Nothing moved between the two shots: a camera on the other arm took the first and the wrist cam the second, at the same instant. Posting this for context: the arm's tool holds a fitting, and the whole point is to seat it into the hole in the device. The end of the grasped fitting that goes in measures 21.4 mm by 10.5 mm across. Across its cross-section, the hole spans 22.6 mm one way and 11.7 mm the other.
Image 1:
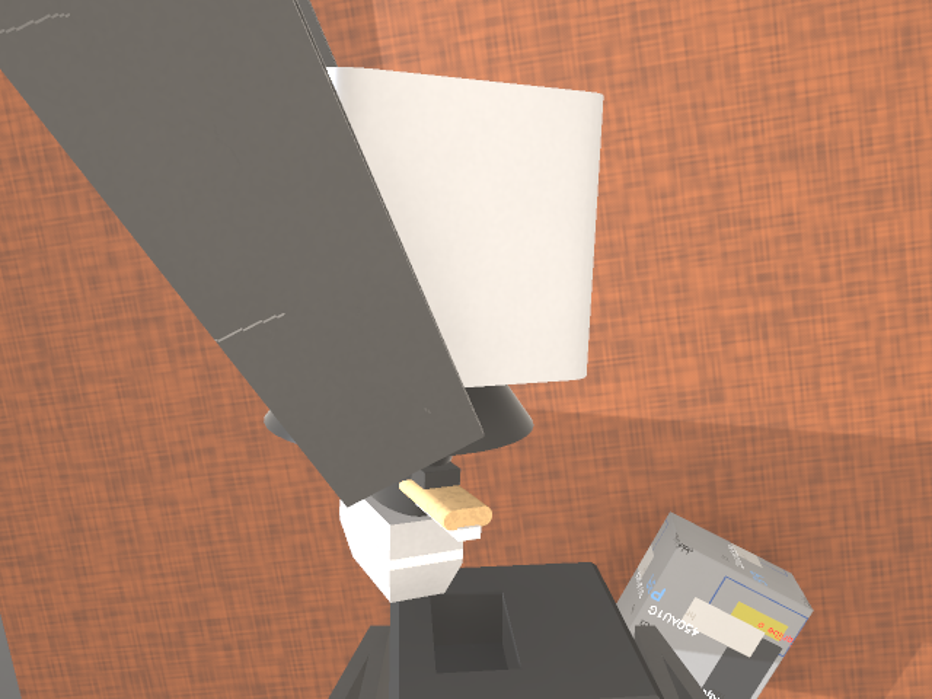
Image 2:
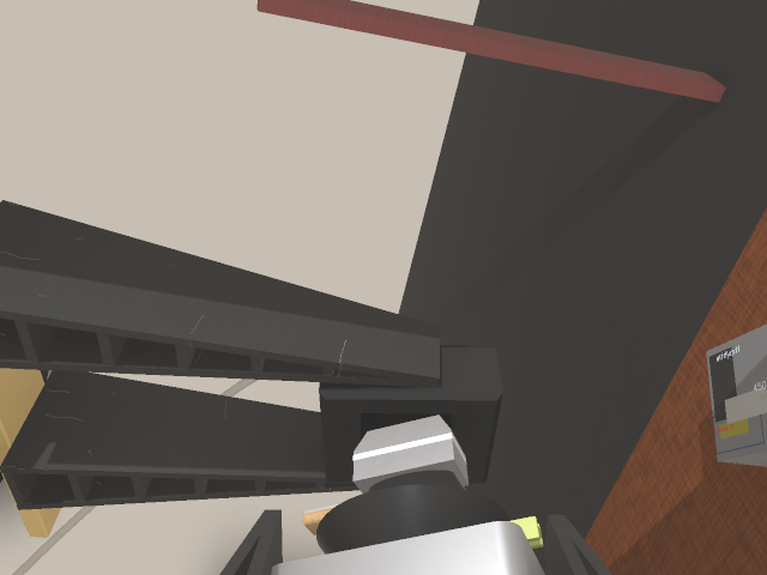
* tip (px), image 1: [396, 574]
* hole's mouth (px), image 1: [472, 628]
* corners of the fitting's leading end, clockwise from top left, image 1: [352, 556], [402, 549], [444, 592], [390, 602]
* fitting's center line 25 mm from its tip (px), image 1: [400, 406]
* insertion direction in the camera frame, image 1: [0.00, 0.98, 0.20]
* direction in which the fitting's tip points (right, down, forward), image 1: [-0.04, 0.98, 0.17]
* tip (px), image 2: [408, 433]
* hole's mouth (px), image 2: [407, 429]
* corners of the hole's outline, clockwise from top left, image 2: [359, 413], [456, 414], [452, 444], [359, 443]
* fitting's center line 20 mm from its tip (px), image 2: [413, 518]
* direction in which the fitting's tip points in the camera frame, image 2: [-0.03, -0.69, 0.72]
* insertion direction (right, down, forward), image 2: [0.00, -0.66, 0.75]
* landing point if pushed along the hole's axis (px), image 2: [408, 399]
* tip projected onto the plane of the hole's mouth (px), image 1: [398, 632]
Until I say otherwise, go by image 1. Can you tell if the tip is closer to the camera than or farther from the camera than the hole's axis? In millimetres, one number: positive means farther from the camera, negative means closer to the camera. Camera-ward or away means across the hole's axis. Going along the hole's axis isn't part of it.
-0.5
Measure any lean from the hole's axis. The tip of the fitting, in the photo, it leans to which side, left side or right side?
left
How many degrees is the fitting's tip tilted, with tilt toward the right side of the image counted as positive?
-3°
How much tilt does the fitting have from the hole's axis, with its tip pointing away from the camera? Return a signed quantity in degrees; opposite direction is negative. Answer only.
-2
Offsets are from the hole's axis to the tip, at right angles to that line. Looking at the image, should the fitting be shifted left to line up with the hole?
No
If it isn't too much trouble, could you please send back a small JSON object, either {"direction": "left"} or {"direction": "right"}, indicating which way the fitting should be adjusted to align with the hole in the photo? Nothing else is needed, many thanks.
{"direction": "right"}
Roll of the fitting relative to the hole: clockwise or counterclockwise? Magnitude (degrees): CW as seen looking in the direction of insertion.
21° counterclockwise
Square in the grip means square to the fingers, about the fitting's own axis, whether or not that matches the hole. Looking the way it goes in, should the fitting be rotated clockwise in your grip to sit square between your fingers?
Yes
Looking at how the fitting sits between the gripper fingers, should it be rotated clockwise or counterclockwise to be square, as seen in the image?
Clockwise
